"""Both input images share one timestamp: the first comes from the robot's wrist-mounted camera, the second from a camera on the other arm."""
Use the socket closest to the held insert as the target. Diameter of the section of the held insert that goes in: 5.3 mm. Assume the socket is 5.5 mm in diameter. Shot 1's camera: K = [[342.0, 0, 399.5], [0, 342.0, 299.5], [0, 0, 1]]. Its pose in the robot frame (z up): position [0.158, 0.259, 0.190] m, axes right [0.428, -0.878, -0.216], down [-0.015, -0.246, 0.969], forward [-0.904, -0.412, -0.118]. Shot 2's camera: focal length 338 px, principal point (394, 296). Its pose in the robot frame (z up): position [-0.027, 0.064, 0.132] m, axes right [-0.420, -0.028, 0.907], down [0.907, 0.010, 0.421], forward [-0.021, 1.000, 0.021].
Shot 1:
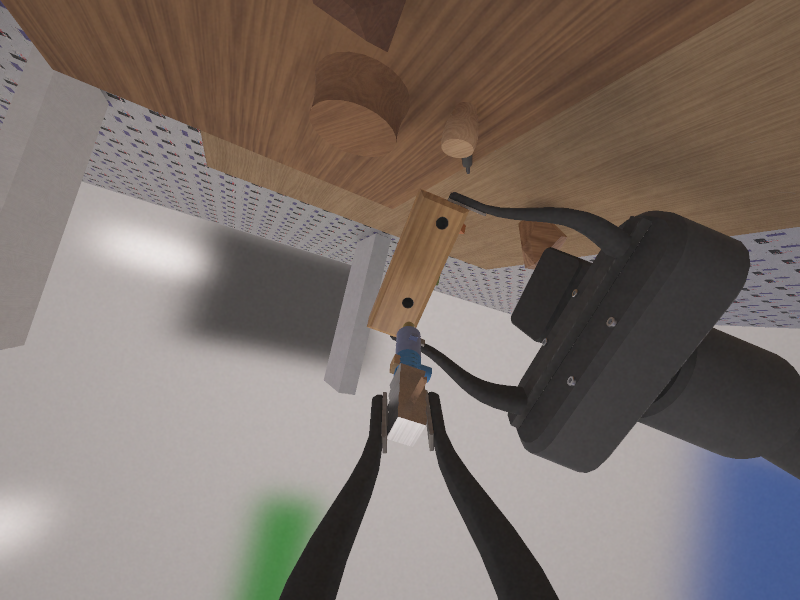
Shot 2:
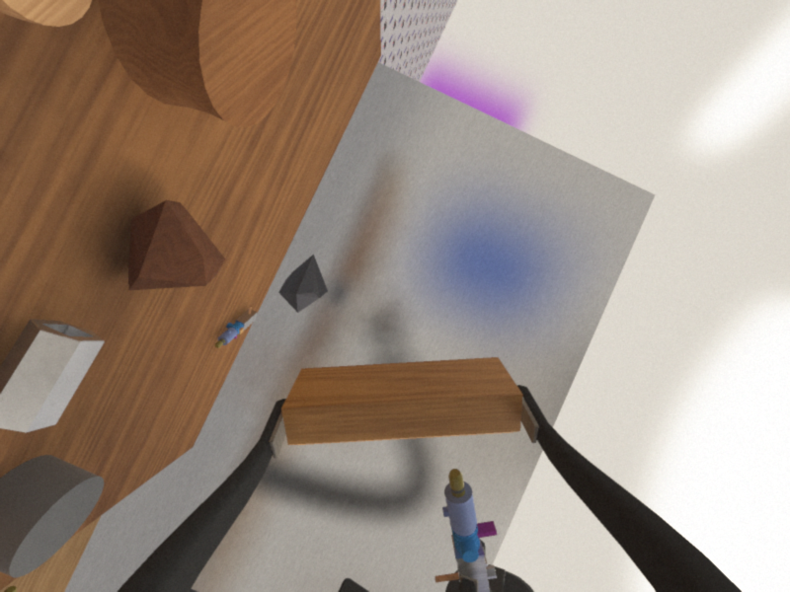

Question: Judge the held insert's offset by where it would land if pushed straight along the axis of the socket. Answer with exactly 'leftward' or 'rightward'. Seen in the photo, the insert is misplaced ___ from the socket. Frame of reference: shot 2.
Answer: rightward
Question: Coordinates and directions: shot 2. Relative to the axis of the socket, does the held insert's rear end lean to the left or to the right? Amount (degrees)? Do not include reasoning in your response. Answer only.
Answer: right, 7 degrees
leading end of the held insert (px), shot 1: (409, 325)
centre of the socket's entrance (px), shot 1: (407, 302)
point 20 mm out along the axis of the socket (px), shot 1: (408, 319)
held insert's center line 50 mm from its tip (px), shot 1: (406, 407)
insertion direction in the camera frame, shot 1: [0.01, -0.36, 0.93]
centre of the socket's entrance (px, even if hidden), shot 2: (448, 421)
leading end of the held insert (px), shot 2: (454, 472)
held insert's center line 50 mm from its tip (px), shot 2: (471, 570)
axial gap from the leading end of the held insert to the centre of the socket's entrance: 22 mm
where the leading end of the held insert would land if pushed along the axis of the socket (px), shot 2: (454, 423)
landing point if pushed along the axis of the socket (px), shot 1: (408, 307)
